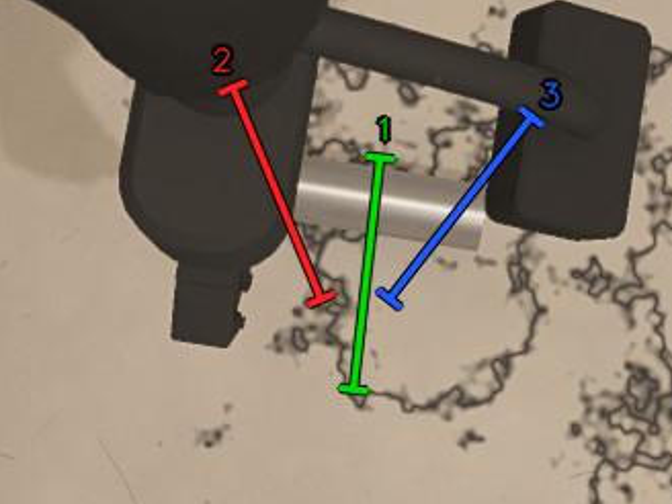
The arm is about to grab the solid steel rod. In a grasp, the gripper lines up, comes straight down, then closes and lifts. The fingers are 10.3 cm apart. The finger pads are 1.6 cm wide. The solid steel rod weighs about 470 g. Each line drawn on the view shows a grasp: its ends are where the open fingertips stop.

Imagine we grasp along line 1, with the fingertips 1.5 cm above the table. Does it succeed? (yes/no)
yes
